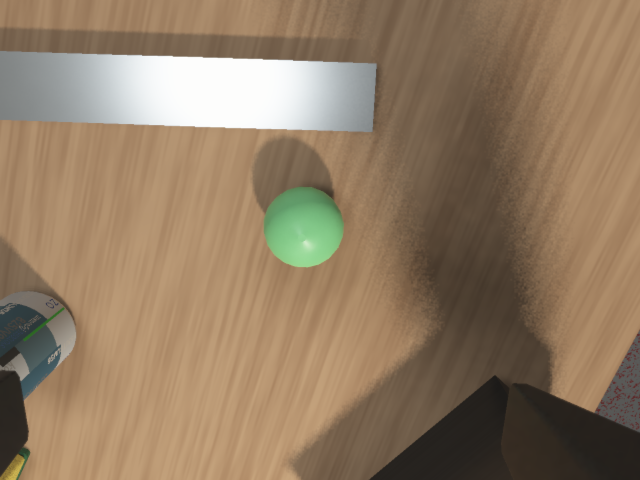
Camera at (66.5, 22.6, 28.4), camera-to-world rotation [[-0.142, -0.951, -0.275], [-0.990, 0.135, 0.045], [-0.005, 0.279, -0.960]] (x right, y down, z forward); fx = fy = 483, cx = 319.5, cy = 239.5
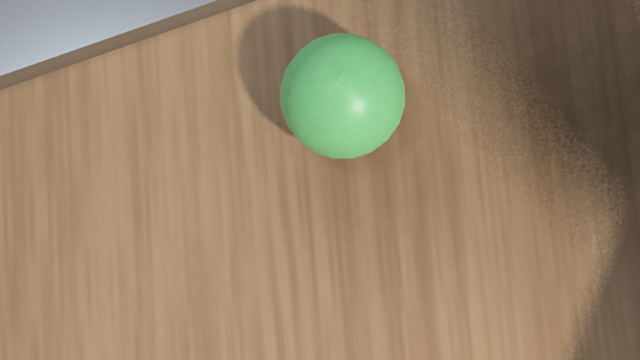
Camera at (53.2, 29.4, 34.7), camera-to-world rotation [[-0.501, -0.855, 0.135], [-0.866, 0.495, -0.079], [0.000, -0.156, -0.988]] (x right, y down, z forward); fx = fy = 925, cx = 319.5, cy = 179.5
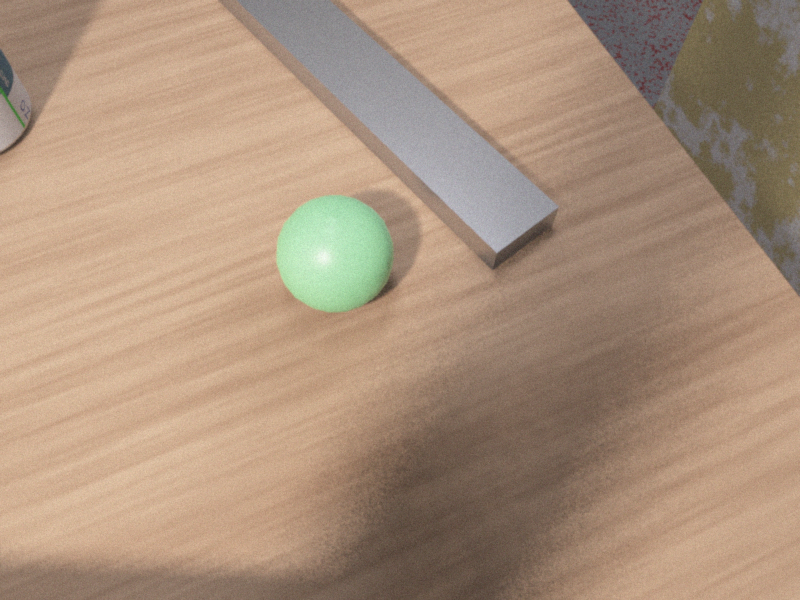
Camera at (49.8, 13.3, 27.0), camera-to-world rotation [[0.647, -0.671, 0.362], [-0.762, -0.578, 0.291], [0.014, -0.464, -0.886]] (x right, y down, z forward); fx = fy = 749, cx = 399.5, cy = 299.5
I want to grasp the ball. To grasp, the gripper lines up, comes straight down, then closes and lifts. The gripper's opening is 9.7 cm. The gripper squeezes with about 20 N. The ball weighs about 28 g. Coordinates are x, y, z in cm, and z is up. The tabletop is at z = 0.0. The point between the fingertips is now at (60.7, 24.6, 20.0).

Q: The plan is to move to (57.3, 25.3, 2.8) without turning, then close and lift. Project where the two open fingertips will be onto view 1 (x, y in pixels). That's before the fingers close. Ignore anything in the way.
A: (211, 271) and (383, 276)

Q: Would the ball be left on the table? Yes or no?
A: Yes

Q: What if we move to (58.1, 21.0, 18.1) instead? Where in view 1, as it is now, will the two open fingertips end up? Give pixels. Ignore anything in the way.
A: (240, 426) and (626, 436)

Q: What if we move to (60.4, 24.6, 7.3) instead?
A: (192, 240) and (404, 245)

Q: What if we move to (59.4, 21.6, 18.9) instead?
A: (194, 408) and (619, 419)

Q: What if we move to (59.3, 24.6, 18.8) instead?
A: (73, 422) and (488, 433)
